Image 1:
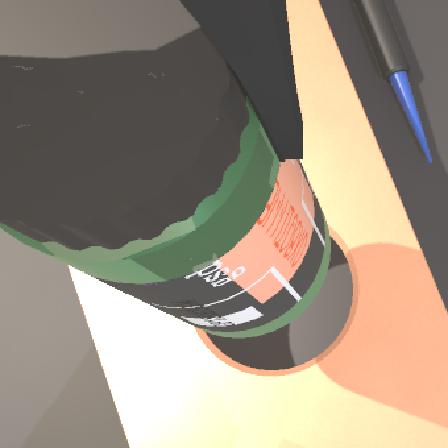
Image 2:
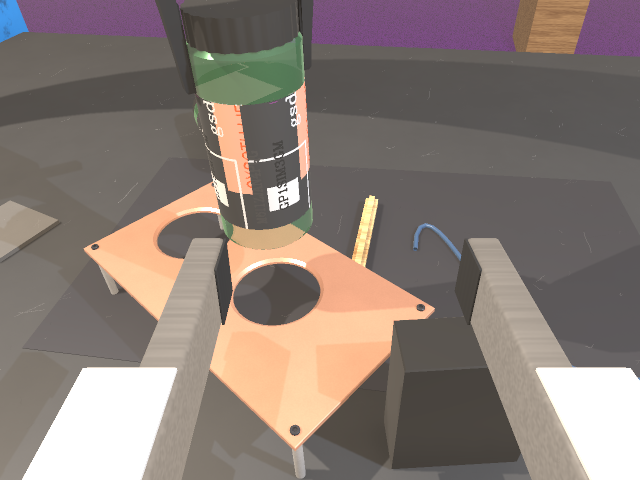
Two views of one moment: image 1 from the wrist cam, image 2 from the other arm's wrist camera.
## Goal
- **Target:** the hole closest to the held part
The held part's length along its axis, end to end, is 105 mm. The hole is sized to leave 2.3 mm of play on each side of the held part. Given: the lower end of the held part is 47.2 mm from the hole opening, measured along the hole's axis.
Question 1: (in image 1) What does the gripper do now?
It's lined up and straight, so slide it straight in.
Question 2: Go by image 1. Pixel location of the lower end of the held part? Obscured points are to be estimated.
[243, 251]
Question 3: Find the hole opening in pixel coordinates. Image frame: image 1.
[272, 290]
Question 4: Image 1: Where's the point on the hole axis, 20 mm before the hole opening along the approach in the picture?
[260, 277]
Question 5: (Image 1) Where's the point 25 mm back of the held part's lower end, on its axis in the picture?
[219, 226]
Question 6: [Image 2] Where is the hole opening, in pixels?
[276, 289]
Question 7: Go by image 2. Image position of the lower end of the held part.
[268, 222]
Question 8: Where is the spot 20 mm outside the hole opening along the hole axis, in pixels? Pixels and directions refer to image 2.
[273, 264]
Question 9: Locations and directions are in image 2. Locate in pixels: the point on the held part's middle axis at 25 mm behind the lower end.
[263, 182]
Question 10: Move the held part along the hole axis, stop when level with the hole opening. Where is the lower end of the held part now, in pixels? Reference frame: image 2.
[276, 287]
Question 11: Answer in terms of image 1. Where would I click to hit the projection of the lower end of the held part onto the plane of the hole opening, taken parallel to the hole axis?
[275, 285]
